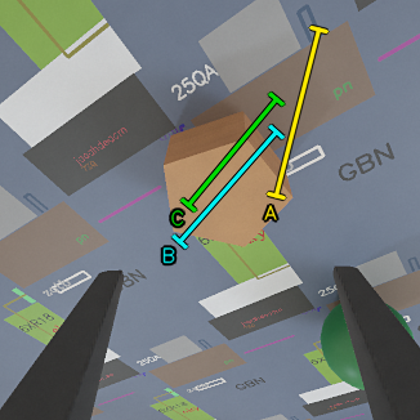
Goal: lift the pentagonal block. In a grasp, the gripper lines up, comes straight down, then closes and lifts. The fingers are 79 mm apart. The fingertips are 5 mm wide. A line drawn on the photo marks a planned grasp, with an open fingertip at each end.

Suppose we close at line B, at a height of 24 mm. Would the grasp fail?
No
